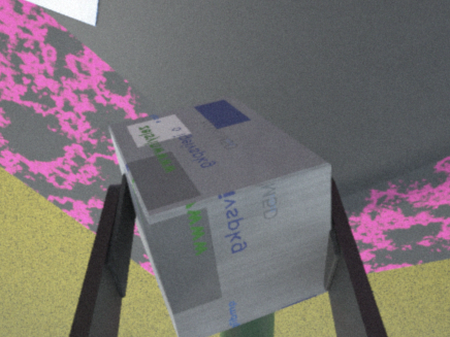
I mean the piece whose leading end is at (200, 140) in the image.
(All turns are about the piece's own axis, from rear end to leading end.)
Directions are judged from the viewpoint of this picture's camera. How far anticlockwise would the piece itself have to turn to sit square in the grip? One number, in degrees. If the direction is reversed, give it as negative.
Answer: -19
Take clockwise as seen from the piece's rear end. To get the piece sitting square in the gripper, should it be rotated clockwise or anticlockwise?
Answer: anticlockwise
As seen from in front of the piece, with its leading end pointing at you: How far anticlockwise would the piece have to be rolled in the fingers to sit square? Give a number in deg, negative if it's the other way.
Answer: -19
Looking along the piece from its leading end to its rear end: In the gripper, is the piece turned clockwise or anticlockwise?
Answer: anticlockwise
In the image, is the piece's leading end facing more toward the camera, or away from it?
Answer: toward
